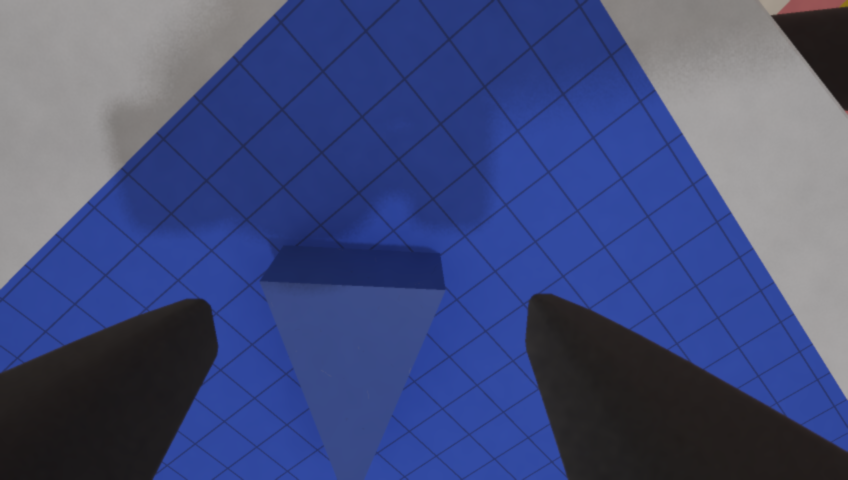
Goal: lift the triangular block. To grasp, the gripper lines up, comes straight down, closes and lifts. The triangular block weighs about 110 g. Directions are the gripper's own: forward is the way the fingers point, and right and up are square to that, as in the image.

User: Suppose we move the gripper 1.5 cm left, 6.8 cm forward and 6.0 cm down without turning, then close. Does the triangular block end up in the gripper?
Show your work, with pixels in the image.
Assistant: Open fingertips: (264, 365) and (442, 362)
Their height above the table: 1.7 cm
Way in: clear.
The fingers overlap it by 1.6 cm from their tips.
Width at the pads: 4.2 cm
Once gripped, the pads press on it about 15° from head-on.
Weight: about 110 g
Center of mass: (356, 346), 0.8 cm horizontally from the middle of where it's gripped
The pads can hold that.
Answer: Yes.

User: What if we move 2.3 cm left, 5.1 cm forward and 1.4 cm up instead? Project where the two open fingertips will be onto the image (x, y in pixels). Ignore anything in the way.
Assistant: (197, 205) and (425, 203)
